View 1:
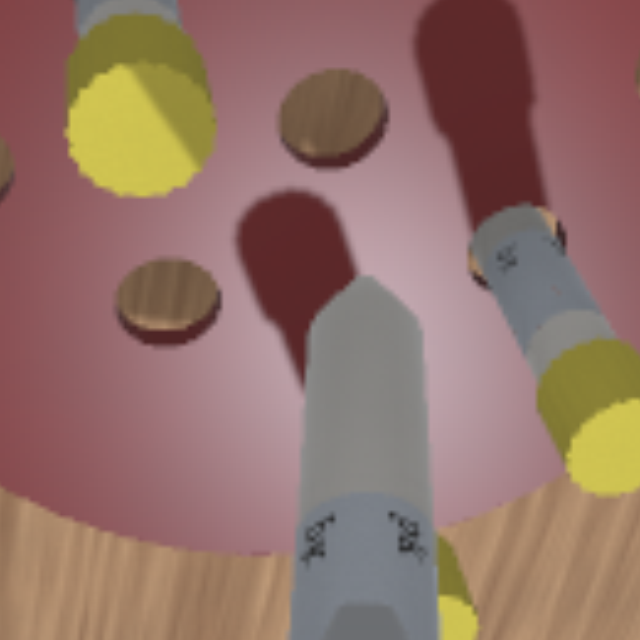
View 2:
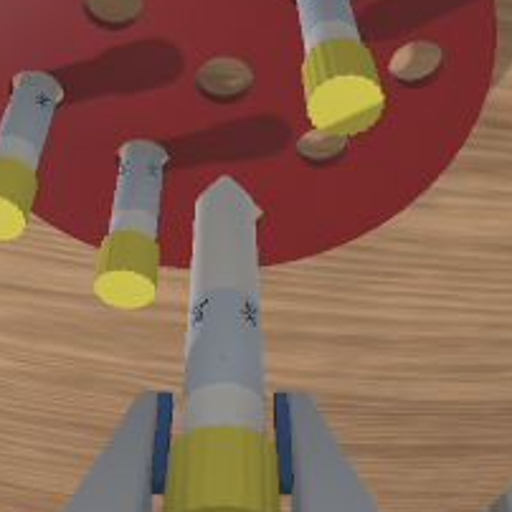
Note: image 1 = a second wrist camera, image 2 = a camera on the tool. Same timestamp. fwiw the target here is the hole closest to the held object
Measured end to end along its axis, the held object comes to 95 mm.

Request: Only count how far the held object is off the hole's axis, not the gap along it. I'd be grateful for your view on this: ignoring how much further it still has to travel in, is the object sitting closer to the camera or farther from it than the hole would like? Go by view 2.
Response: closer
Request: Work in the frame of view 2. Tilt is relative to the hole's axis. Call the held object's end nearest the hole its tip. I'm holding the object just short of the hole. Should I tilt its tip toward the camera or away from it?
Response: Toward the camera.
